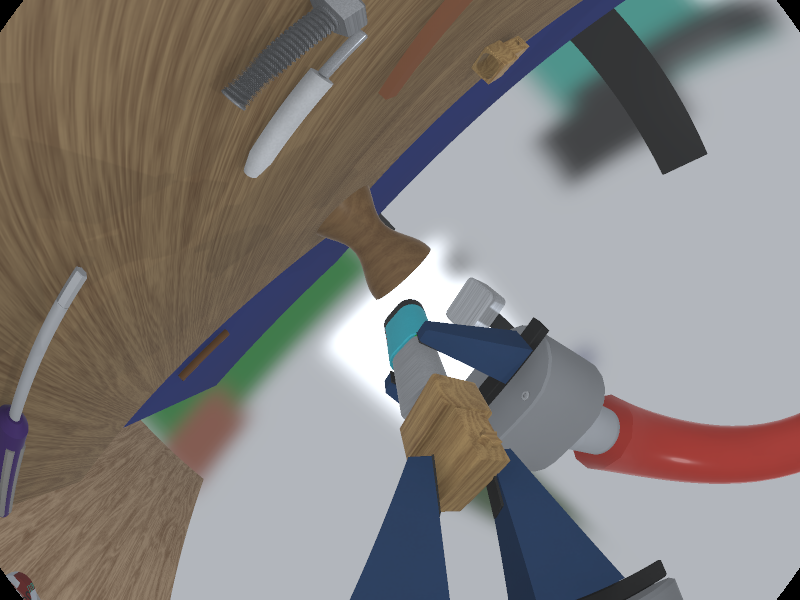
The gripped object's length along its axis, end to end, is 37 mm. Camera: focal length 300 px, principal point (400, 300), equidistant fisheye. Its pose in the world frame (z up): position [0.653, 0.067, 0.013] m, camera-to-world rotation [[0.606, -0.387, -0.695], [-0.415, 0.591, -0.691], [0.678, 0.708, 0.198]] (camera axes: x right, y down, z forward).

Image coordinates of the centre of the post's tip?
(426, 403)

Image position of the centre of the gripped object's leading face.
(436, 407)

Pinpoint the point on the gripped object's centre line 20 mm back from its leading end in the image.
(452, 447)

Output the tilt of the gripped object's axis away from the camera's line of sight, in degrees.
46

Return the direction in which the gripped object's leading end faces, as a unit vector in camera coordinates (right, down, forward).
[-0.16, -0.39, 0.91]

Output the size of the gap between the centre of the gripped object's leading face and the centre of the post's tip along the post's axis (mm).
10

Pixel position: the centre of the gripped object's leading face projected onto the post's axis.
(431, 420)

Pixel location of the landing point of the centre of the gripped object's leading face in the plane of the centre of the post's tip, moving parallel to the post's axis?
(431, 390)

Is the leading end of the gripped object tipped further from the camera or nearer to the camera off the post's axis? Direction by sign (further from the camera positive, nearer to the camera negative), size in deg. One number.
0

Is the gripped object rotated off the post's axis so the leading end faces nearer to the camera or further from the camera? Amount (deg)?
0°

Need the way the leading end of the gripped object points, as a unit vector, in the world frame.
[-0.58, -0.79, -0.20]

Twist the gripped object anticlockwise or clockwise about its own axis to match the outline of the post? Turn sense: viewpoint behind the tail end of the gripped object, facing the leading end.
Clockwise

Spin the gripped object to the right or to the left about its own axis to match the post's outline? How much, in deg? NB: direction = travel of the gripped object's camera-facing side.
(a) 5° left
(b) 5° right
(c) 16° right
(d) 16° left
c

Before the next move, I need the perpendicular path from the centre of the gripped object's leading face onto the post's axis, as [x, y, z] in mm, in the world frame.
[-5.4, 2.7, 4.1]

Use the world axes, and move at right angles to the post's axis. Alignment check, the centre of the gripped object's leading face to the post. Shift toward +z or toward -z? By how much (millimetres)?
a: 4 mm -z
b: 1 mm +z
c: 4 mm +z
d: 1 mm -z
c

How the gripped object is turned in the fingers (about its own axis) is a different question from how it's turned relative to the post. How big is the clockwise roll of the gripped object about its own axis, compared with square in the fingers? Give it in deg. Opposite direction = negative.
24

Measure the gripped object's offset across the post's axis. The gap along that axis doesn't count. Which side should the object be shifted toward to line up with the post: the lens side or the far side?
the far side

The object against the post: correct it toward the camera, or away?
away
